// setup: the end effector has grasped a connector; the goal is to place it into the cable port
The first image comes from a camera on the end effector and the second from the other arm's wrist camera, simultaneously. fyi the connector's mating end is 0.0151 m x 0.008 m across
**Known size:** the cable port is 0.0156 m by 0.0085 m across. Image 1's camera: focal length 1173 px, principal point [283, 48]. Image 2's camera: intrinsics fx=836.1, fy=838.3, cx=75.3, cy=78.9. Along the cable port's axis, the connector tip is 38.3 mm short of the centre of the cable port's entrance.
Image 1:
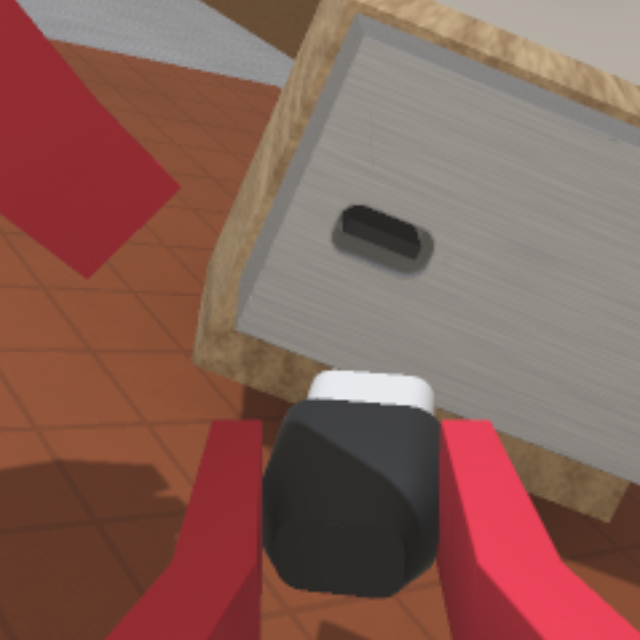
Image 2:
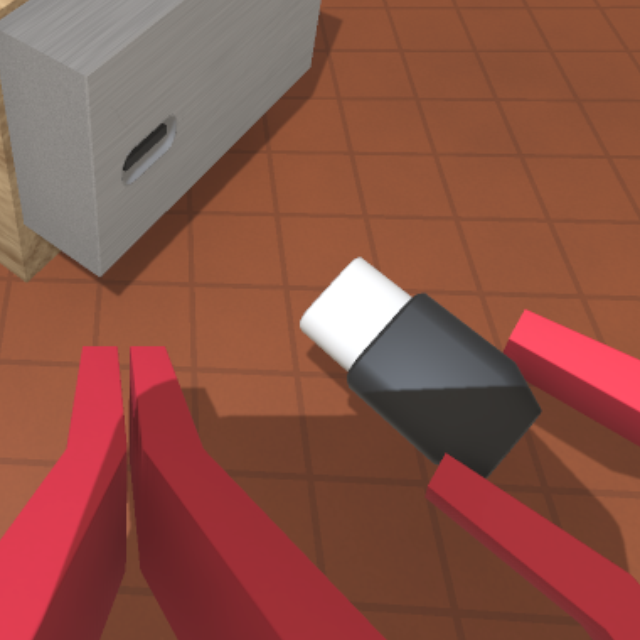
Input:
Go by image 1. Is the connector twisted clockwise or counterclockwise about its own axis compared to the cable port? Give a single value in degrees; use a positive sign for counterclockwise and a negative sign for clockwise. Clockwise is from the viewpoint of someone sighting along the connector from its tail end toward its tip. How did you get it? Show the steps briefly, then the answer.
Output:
Across its tip, its midline runs from [310, 397] to [434, 407]
Matched to the cable port, that would run from [315, 375] to [429, 429]
So it's rolled about 23° counterclockwise
Answer: +23
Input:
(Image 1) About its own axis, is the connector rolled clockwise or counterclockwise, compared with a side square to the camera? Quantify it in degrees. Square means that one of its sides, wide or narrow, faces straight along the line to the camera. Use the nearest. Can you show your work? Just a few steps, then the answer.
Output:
Across its tip, its midline runs from [310, 397] to [434, 407]
Square to the camera, that would run from [311, 387] to [433, 417]
So it's rolled about 10° counterclockwise
Answer: 10° counterclockwise
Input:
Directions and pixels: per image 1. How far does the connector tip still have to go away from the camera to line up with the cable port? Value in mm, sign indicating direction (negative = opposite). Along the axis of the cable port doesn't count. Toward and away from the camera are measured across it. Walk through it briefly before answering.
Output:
Image 1: tip at [372, 402], cable port at [383, 241]
Image 2: tip at [330, 293], cable port at [150, 150]
Let g be the gap along the axis, d the offset away from image 1's camera, and s the offset to the right in image 1
s ≈ -5.4 mm
In image 1 it looks 18.6 mm out along the axis: 0.37 g + 0.93 d + 0.04 s = 18.6
In image 2 it looks 36.6 mm out along the axis: 0.9 g + 0.43 d + 0.03 s = 36.6
Solving: g = 38.5 mm, d = 4.9 mm
Answer: -4.9
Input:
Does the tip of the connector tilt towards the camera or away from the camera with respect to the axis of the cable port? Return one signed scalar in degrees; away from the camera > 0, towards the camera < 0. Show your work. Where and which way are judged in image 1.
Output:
Tip at [372, 402]
30 mm back along its center line: [341, 547]
If it were straight, that would be at [395, 557]
The difference has a component of 16.0 px towards the camera
At about 9.22 px/mm, that's 16.0 / 9.22 = 1.7 mm
Its tail end leans asin(1.7 / 30) = 3° that way, so its tip points away from the camera
Answer: +3
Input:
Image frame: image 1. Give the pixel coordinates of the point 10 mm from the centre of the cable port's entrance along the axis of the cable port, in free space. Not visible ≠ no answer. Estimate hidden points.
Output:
[388, 266]
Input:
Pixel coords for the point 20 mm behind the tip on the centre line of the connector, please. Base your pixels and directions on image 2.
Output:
[438, 383]
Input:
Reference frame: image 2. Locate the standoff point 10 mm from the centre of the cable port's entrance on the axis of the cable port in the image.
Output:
[195, 175]
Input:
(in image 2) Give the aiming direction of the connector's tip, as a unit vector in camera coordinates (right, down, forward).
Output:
[-0.62, -0.52, 0.59]
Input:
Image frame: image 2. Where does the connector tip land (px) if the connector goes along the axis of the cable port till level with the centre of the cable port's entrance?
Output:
[144, 182]
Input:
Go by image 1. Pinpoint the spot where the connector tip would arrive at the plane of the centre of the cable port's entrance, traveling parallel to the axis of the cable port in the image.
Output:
[353, 277]
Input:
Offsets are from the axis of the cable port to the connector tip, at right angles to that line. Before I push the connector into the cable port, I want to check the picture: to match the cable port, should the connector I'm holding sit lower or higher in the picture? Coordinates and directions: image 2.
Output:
higher
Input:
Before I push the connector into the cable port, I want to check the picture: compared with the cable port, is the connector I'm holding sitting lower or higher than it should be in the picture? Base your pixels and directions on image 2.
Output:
lower
